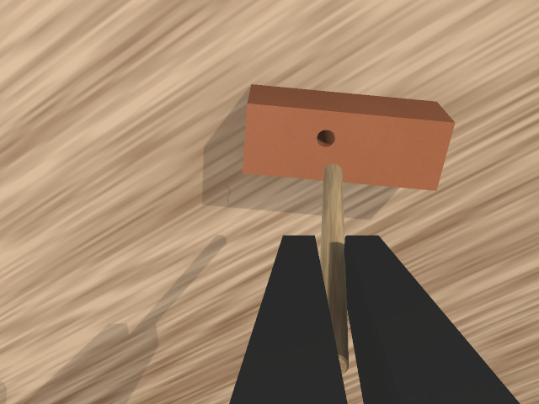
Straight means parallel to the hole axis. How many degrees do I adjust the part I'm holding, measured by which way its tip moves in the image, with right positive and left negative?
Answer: -5°
